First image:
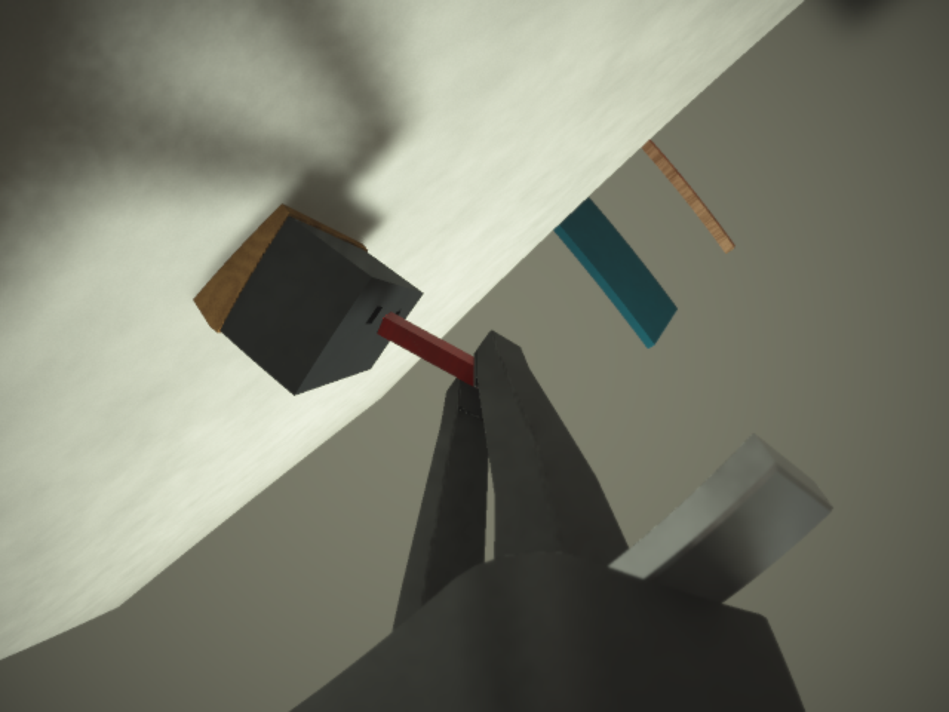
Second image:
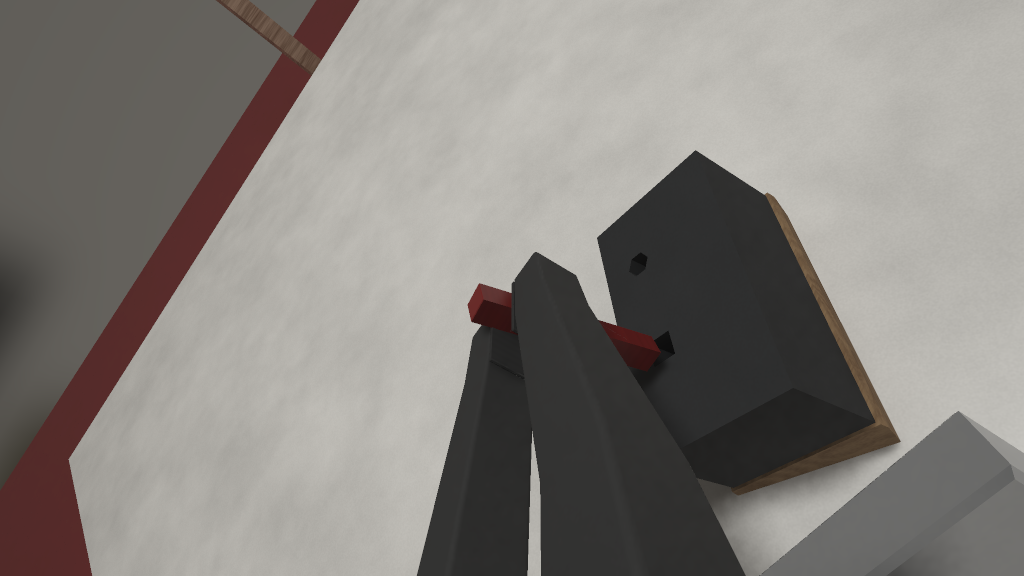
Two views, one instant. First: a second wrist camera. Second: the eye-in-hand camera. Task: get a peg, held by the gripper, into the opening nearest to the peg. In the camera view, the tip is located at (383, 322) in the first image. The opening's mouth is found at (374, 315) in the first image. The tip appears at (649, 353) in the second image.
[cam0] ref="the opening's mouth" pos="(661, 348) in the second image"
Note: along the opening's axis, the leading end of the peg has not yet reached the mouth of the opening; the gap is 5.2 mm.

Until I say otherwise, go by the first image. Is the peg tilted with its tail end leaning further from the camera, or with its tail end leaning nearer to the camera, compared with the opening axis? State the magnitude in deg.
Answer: further, 1°
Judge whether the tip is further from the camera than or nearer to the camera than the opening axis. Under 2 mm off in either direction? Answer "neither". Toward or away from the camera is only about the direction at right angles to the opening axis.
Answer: nearer
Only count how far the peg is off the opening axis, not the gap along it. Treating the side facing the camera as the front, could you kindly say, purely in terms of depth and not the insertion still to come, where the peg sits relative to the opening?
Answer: In front of it
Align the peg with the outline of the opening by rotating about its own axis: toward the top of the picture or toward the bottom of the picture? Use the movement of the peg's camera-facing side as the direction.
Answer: up
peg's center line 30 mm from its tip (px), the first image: (457, 362)
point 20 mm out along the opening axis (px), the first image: (417, 347)
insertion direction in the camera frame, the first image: [-0.80, -0.59, 0.02]
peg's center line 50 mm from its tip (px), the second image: (489, 306)
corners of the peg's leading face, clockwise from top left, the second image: (652, 336), (661, 352), (647, 371), (638, 355)
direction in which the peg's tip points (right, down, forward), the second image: [0.88, 0.27, 0.39]
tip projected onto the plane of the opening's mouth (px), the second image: (662, 358)
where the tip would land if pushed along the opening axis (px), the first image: (372, 314)
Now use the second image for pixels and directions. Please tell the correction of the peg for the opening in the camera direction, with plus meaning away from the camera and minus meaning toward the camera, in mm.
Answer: +1.9 mm
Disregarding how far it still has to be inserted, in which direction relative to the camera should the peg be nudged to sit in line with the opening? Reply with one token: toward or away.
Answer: away
